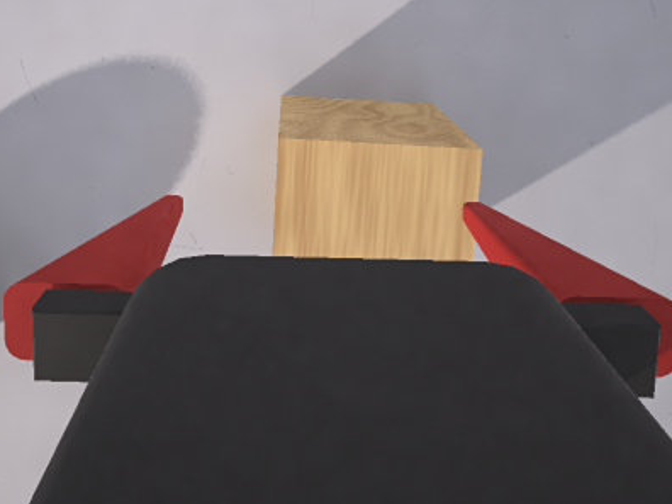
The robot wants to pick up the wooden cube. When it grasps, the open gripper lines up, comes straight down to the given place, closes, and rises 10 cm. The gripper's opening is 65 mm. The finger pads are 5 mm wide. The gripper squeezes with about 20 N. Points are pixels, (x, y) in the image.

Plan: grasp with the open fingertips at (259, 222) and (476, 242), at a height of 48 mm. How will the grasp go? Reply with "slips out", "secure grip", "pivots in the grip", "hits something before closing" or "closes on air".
secure grip
